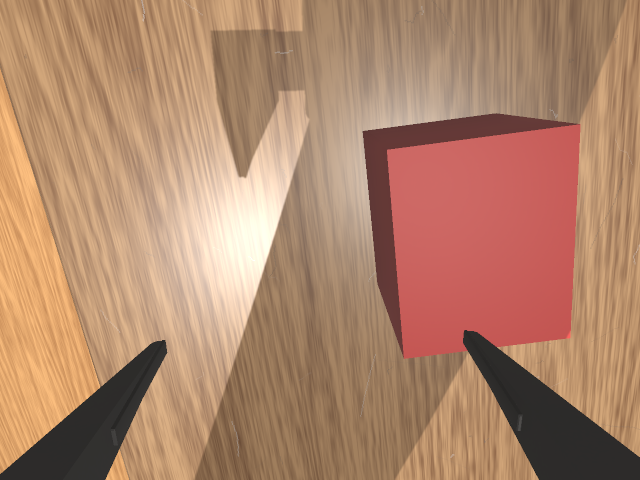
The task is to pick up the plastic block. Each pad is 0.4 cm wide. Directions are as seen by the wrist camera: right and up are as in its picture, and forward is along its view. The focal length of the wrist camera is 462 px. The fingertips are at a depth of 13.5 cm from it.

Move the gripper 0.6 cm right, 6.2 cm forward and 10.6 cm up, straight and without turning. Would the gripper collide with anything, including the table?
Yes.

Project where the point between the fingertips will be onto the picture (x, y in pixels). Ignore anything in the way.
(331, 60)
